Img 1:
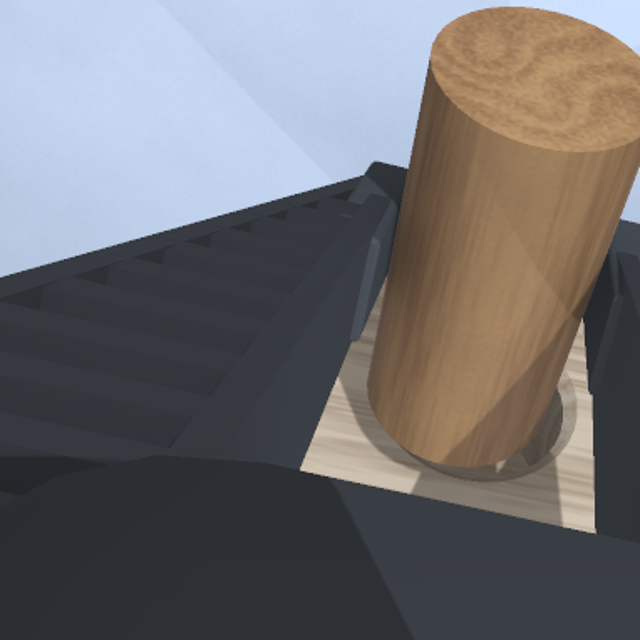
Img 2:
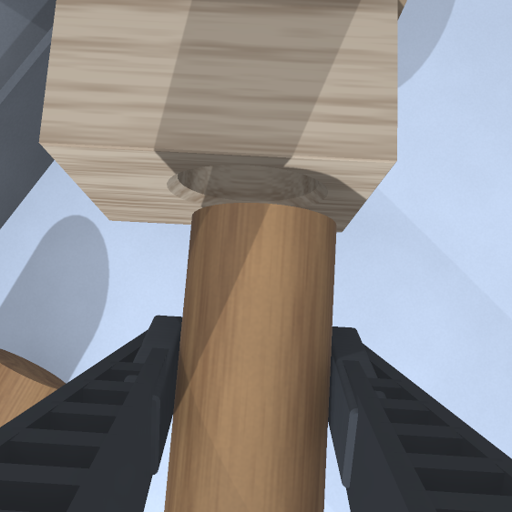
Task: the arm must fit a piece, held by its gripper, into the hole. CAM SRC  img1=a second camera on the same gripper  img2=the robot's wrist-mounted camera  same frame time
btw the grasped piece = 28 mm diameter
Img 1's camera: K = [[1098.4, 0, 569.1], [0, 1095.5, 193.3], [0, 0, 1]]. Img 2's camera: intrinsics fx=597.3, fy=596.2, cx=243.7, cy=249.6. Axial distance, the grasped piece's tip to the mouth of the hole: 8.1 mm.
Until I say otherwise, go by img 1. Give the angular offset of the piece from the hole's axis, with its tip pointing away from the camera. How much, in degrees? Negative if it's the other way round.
0
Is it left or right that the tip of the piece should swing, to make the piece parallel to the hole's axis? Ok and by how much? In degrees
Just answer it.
Right, 1°
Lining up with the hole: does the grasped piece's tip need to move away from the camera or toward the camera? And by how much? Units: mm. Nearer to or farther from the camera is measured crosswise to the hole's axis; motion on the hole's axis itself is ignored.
Away, 6.4 mm
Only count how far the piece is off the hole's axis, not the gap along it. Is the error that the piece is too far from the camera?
No
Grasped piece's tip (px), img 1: (458,389)
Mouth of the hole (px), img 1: (478,394)
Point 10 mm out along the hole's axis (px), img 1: (489,355)
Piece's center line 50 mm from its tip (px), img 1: (527,144)
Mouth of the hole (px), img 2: (247,191)
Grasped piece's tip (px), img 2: (263,223)
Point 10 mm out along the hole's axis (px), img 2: (244,238)
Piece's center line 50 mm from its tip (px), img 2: (244,495)
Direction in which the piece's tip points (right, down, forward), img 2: [0.07, -0.98, 0.20]
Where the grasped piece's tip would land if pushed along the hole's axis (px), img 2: (265,183)
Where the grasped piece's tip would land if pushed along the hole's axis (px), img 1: (450,420)
